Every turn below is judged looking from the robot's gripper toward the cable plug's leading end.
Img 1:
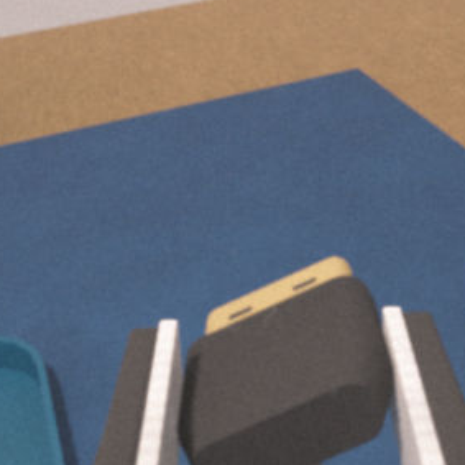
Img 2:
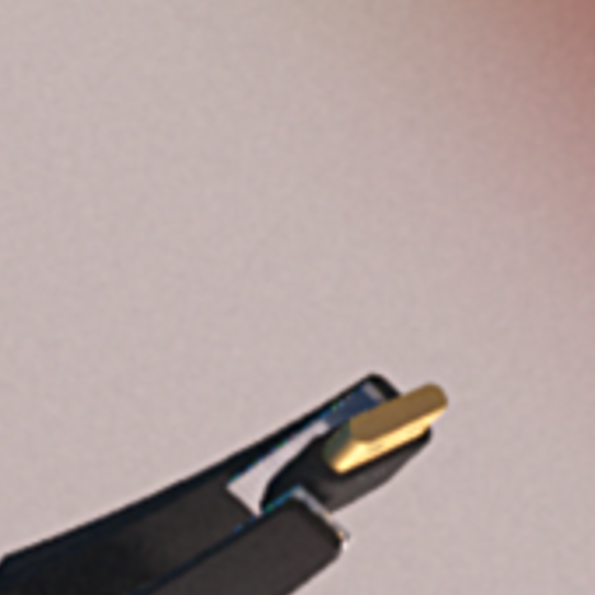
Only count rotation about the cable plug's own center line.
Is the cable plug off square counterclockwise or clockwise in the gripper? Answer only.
Counterclockwise
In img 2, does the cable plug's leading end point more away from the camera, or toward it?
Toward
